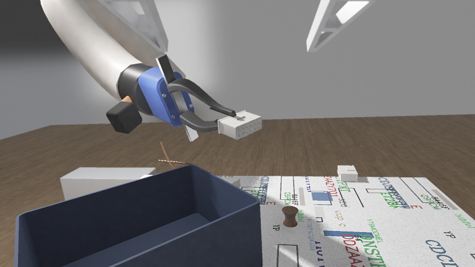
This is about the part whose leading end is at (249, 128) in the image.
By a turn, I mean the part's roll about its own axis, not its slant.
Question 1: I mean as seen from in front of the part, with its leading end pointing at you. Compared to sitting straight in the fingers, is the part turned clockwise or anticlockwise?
Clockwise
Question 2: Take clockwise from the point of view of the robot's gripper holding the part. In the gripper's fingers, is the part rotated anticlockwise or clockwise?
Anticlockwise
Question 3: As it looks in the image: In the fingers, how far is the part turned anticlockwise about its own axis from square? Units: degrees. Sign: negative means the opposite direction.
-15.1
